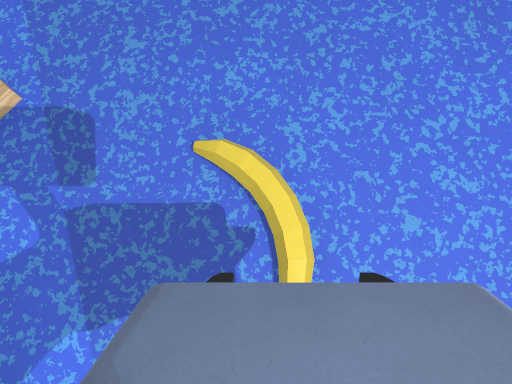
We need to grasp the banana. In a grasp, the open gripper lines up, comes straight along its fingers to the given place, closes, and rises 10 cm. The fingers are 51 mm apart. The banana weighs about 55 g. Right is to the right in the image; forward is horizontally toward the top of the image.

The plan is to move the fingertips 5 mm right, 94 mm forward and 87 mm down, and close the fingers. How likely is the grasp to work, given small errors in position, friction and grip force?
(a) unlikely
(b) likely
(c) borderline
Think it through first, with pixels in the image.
Open fingertips: (254, 143) and (328, 142)
Their height above the table: 36 mm
Way in: clear.
Between the pads: nothing. They close 29 mm to the side of it.
Answer: a
